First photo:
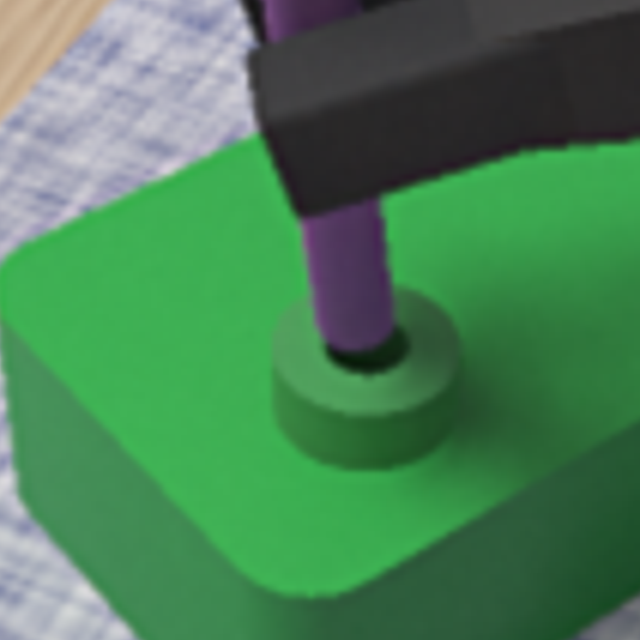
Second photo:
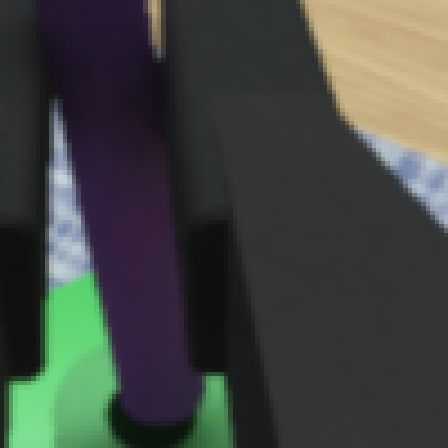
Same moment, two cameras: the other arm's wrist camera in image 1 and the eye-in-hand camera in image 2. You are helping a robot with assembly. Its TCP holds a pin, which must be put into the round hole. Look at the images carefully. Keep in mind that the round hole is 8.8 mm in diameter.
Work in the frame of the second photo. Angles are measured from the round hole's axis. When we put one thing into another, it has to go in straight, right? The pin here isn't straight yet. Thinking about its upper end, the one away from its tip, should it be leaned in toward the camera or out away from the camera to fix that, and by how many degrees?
In toward the camera, 6 degrees.

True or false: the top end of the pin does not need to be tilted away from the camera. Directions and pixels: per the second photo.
True

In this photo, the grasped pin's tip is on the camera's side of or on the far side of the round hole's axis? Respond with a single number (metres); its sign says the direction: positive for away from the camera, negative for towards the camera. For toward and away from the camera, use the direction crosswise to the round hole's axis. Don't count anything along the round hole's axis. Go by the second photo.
0.001

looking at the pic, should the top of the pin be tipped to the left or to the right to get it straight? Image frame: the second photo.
right

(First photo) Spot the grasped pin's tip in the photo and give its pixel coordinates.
(355, 317)

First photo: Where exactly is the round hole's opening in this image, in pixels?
(366, 344)

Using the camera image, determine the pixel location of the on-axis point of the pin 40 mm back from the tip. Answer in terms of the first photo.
(316, 33)

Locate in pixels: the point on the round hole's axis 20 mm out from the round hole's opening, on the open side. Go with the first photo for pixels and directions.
(369, 195)

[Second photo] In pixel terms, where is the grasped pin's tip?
(163, 389)

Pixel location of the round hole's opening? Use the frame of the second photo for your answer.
(151, 414)

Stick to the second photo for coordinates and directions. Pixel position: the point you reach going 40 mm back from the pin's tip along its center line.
(103, 63)

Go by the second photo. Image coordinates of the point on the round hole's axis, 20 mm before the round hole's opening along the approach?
(151, 296)

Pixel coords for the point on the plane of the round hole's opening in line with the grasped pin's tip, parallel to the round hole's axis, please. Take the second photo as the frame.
(162, 404)

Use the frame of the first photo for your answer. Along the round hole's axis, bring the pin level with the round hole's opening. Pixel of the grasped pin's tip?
(355, 337)

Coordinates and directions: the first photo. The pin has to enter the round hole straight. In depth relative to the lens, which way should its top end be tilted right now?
Away from the lens

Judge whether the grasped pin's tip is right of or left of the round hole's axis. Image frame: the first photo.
Left
